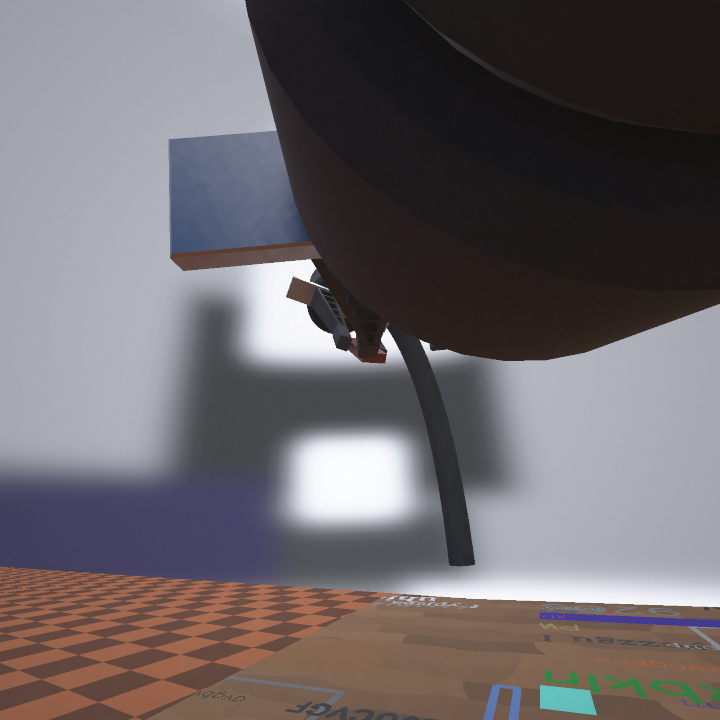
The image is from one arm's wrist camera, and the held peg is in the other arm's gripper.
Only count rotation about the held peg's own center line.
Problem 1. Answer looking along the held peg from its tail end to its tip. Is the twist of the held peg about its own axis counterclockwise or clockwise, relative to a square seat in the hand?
clockwise
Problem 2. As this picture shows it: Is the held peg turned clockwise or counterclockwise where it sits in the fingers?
counterclockwise
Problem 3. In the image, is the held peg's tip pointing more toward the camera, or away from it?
toward
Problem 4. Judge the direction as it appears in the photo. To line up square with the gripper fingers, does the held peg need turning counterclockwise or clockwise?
clockwise
